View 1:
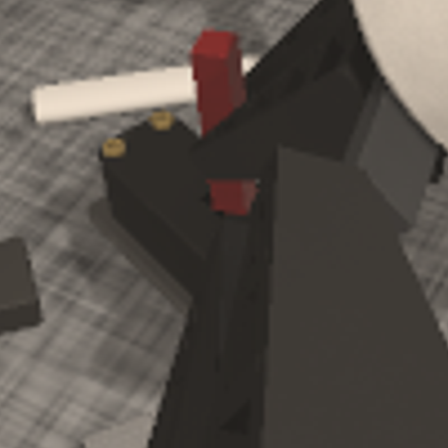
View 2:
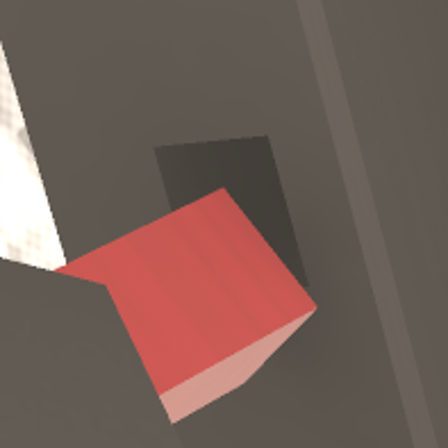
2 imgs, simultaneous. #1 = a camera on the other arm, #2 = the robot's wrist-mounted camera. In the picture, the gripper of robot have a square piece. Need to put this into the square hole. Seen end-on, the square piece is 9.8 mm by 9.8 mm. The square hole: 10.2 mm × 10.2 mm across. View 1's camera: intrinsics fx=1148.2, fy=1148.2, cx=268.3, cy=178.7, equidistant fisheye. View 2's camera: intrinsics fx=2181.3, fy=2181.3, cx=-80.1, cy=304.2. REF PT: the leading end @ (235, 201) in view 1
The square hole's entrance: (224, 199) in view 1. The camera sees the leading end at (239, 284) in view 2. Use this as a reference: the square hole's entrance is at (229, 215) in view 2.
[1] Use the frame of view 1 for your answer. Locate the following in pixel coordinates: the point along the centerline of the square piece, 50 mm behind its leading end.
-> (217, 68)

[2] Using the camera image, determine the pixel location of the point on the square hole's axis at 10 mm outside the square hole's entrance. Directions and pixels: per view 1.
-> (221, 174)

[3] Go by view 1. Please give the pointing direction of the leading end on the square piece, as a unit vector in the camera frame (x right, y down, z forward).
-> [0.07, 0.70, 0.71]

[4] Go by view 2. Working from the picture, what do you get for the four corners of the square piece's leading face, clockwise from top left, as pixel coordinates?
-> (230, 196), (313, 301), (247, 369), (169, 267)

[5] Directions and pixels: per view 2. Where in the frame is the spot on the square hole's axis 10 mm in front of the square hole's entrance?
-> (127, 269)

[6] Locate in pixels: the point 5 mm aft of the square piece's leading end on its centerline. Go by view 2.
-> (188, 311)

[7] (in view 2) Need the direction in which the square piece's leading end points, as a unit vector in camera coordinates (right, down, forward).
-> [0.74, -0.35, 0.58]

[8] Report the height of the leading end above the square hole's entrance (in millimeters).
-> 1.6 mm

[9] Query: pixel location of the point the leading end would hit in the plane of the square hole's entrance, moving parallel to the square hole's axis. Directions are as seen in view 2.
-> (255, 275)

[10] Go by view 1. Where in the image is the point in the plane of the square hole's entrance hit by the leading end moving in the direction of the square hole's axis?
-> (235, 205)

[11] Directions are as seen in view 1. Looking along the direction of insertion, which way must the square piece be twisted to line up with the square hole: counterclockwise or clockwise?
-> clockwise

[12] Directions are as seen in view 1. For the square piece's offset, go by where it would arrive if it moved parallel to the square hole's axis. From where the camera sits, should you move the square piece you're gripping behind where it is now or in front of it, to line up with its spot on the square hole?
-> Behind

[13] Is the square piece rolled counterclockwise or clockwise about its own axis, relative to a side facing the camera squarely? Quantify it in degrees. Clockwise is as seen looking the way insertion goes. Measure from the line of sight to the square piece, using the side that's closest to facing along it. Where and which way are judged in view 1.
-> Hard to tell from this view: probably between 55° clockwise and 13° clockwise. I'd look again from closer, or from another side.

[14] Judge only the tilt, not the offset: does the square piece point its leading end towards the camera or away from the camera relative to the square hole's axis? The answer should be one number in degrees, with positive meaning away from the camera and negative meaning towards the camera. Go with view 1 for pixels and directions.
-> 0

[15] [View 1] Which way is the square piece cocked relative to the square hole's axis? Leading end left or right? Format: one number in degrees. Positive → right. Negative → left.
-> +1
